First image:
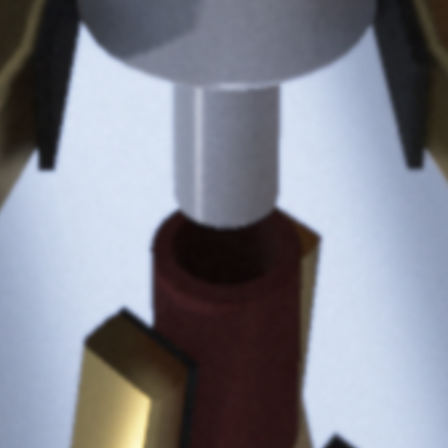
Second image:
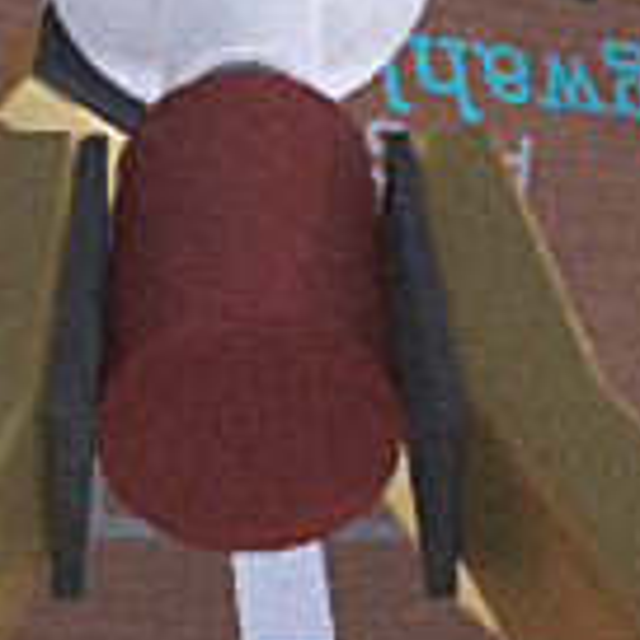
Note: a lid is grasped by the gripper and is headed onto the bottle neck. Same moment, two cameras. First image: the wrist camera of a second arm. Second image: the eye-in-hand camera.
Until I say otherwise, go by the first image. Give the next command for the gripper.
It's lined up and straight, so push it straight on.
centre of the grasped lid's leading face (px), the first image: (226, 244)
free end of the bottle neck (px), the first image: (226, 191)
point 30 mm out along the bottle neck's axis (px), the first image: (226, 411)
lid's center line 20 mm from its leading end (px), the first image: (226, 390)
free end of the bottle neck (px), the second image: (243, 120)
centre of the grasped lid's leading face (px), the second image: (244, 178)
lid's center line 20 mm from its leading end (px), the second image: (248, 380)
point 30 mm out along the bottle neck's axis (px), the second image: (250, 416)
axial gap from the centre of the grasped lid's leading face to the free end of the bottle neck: 7.0 mm
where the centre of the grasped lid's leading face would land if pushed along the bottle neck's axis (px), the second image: (243, 120)
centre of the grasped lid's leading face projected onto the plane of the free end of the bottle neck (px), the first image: (226, 191)
